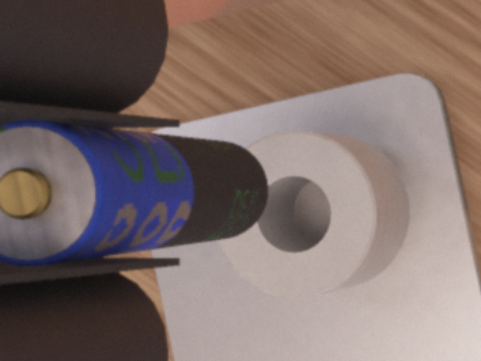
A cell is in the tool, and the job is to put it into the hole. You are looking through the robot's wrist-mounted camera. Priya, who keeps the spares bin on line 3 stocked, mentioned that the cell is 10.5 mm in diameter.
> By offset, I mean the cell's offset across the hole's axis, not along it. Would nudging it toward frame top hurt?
Yes
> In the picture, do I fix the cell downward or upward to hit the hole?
Fix it downward in the picture.
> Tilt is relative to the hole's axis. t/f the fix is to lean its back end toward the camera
false
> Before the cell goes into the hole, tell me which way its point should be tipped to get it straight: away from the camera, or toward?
Toward
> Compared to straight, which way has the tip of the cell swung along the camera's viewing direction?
Away from the camera
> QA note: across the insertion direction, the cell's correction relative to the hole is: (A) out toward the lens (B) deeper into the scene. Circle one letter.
B
